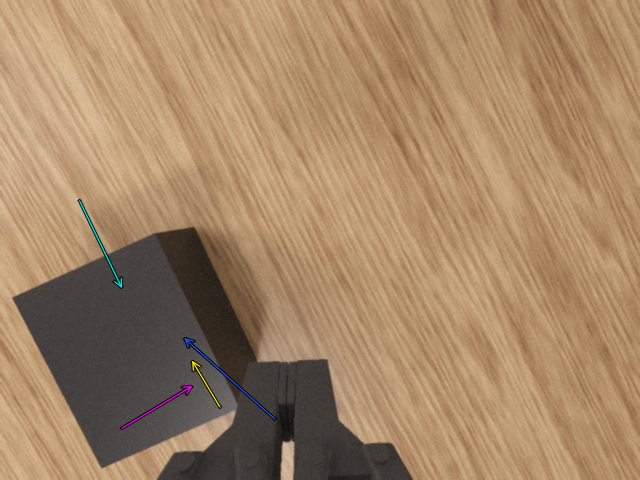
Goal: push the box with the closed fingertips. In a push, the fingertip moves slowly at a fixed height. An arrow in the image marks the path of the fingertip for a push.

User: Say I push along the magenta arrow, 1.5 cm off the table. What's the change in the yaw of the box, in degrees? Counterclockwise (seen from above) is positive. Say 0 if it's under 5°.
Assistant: 33
